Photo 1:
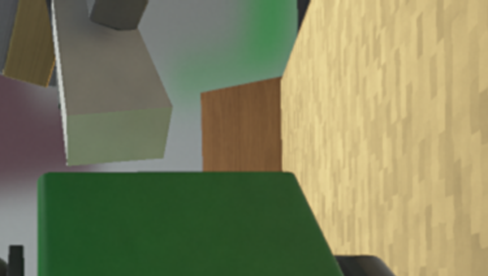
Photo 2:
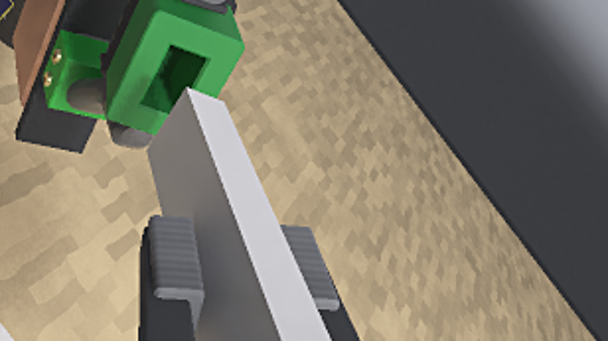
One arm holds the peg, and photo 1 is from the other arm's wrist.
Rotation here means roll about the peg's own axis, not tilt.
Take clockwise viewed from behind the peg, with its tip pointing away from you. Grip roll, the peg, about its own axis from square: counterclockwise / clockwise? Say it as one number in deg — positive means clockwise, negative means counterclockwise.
21
